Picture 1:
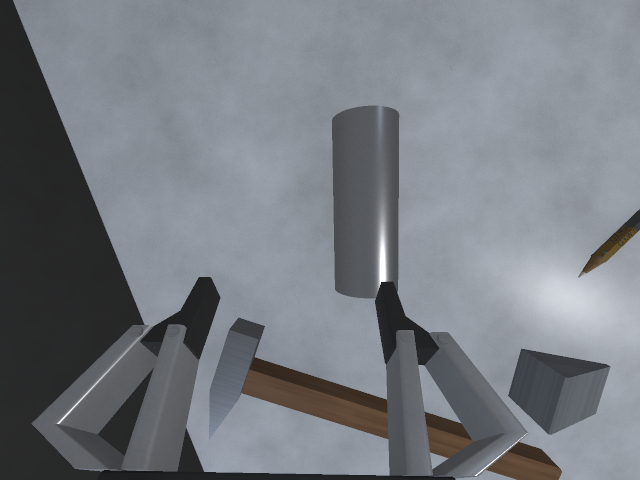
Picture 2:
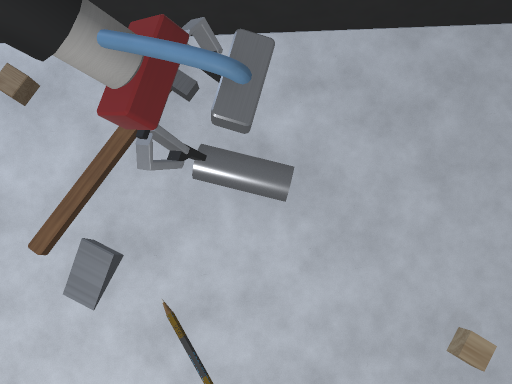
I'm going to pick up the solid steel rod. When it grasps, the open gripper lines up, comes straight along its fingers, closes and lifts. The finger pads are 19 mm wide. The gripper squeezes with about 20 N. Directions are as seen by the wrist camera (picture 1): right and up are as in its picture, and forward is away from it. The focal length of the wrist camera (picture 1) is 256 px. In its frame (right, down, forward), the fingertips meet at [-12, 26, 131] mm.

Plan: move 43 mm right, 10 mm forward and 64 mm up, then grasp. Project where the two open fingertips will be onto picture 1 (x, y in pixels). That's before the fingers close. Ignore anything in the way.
[300, 168] and [451, 172]

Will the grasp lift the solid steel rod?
No

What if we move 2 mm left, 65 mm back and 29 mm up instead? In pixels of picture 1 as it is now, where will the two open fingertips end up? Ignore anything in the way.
[106, 223] and [427, 232]

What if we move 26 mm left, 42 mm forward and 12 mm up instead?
[203, 258] and [325, 261]

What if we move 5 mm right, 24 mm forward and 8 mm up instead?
[239, 267] and [376, 271]

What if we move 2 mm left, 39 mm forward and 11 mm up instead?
[237, 261] and [362, 264]
